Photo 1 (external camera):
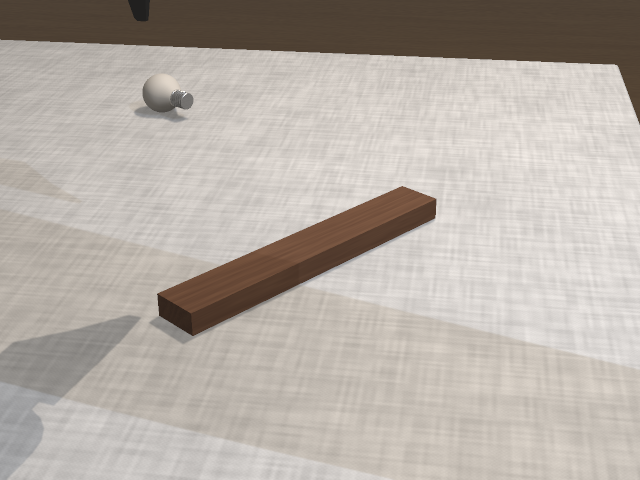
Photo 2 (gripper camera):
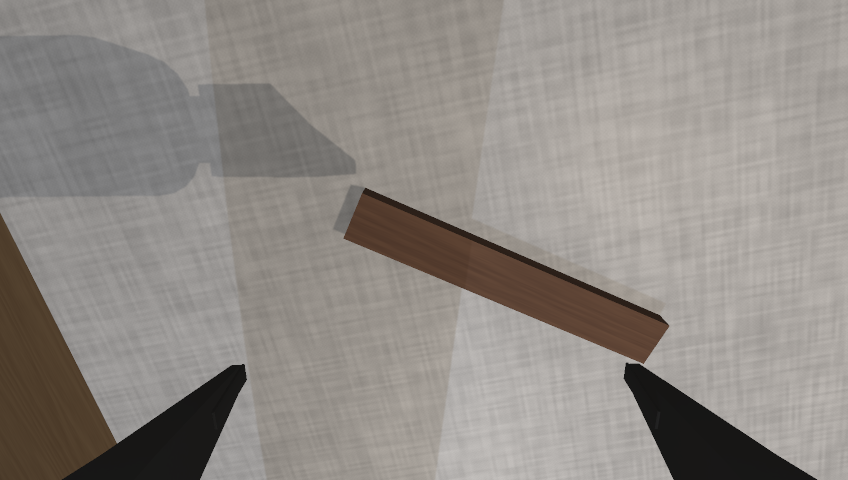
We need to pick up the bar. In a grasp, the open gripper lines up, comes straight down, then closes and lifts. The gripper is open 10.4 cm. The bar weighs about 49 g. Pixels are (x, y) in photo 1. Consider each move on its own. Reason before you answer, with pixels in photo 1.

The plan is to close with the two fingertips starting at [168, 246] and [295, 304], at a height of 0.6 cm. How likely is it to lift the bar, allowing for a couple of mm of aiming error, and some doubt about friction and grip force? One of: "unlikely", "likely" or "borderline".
Way in: clear.
The fingers overlap it by 0.8 cm from their tips.
Width at the pads: 3.0 cm
Once gripped, the pads press on it about 10° from head-on.
Weight: about 49 g
Center of mass: [309, 252], 4.9 cm horizontally from the middle of where it's gripped
The pads can hold that.
Answer: likely

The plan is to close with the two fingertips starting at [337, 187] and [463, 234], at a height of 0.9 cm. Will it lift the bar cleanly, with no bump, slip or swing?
Way in: clear.
The fingers overlap it by 0.5 cm from their tips.
Width at the pads: 2.8 cm
Once gripped, the pads press on it head-on.
Weight: about 49 g
Center of mass: [309, 252], 7.7 cm horizontally from the middle of where it's gripped
The pads can hold that.
Answer: Yes.

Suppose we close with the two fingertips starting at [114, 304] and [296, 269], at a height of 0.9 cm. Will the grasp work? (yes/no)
Way in: a finger hits the bar at [298, 263].
Answer: no

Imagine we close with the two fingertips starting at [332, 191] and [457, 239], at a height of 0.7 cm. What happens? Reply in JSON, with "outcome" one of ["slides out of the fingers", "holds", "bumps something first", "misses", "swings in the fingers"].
Way in: clear.
The fingers overlap it by 0.7 cm from their tips.
Width at the pads: 2.8 cm
Once gripped, the pads press on it head-on.
Weight: about 49 g
Center of mass: [309, 252], 7.4 cm horizontally from the middle of where it's gripped
The pads can hold that.
Answer: {"outcome": "holds"}

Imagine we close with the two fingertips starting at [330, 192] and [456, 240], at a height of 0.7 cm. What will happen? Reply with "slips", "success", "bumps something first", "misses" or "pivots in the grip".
Way in: clear.
The fingers overlap it by 0.7 cm from their tips.
Width at the pads: 2.8 cm
Once gripped, the pads press on it head-on.
Weight: about 49 g
Center of mass: [309, 252], 7.1 cm horizontally from the middle of where it's gripped
The pads can hold that.
Answer: success

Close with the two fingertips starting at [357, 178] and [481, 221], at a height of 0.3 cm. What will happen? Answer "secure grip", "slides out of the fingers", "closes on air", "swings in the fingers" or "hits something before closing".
Way in: clear.
Between the pads: nothing. They close 0.6 cm to the side of it.
Answer: closes on air

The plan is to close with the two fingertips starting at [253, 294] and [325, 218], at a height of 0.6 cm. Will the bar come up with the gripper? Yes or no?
Way in: a finger hits the bar at [248, 282].
Answer: No

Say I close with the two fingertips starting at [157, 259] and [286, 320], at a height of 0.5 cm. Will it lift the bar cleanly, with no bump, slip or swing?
Way in: clear.
The fingers overlap it by 0.9 cm from their tips.
Width at the pads: 2.9 cm
Once gripped, the pads press on it about 5° from head-on.
Weight: about 49 g
Center of mass: [309, 252], 6.3 cm horizontally from the middle of where it's gripped
The pads can hold that.
Answer: Yes.
